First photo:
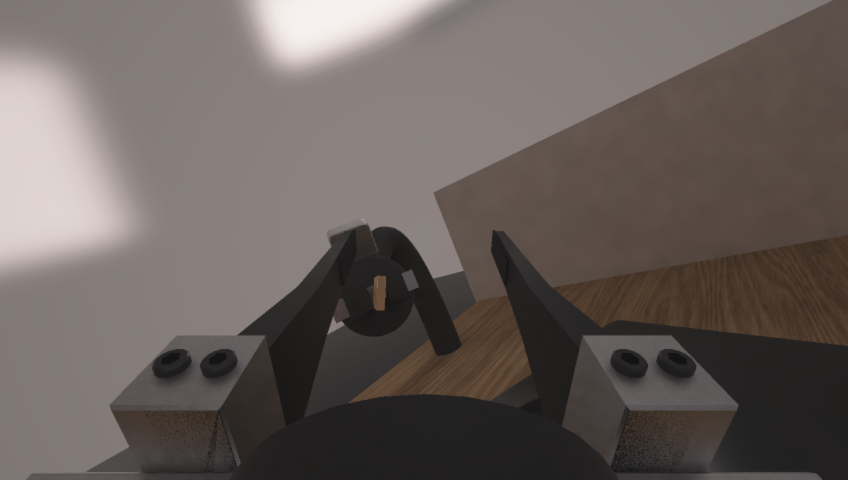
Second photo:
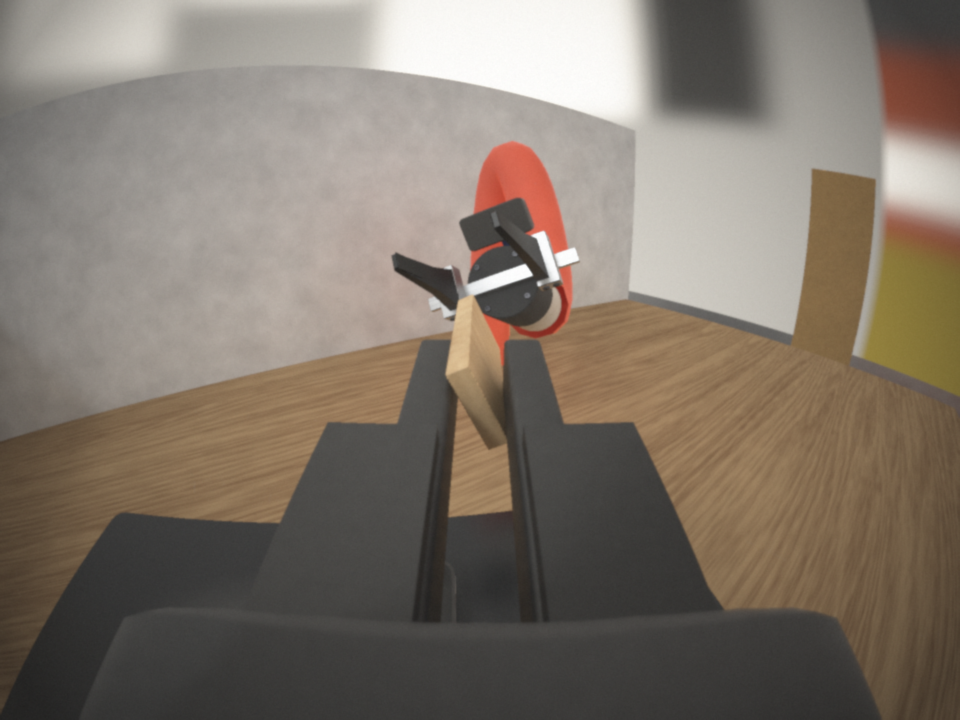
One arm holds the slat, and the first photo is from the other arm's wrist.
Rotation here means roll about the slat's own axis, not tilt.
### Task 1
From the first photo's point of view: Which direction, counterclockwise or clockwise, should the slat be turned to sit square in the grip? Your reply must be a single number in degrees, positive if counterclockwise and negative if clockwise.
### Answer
25

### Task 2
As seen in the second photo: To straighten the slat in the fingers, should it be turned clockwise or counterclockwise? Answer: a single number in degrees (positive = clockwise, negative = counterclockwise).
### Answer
25

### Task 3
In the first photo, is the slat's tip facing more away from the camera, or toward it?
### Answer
toward

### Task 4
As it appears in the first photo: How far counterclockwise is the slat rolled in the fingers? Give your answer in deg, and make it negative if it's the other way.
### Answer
-25
